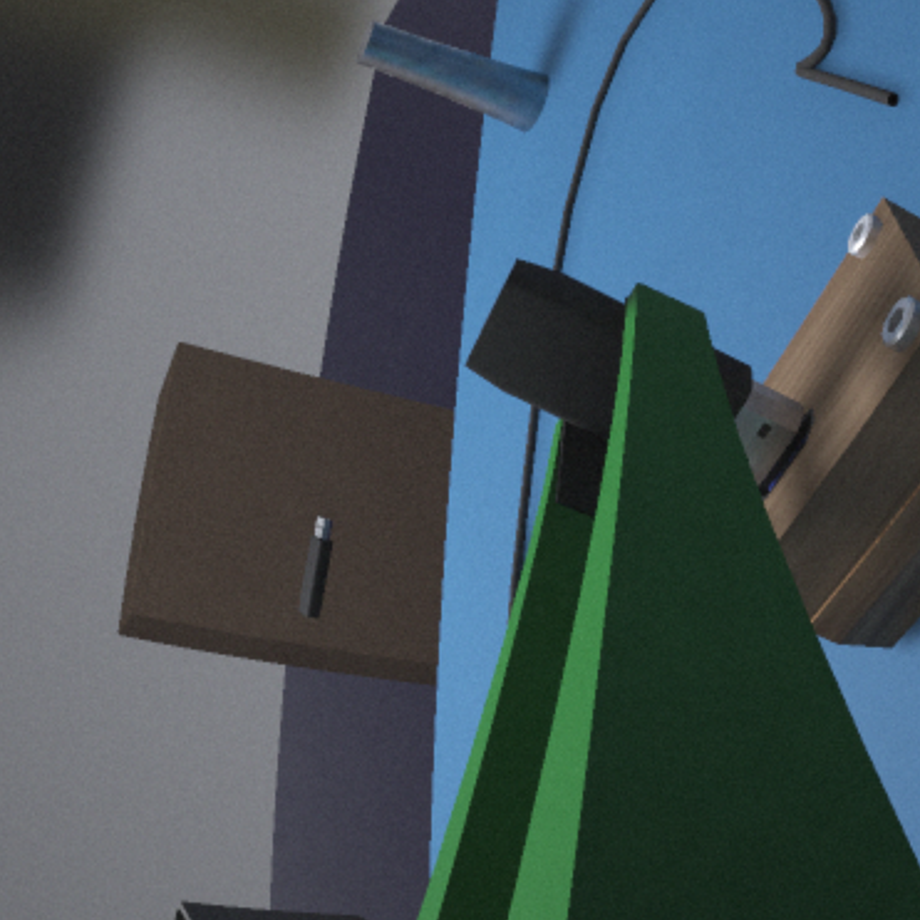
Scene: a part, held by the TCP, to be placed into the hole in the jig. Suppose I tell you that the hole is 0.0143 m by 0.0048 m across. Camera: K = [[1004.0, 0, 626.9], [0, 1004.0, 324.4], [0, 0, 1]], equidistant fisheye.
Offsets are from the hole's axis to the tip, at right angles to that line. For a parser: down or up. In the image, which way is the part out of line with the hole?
up
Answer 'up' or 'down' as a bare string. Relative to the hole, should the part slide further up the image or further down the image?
down
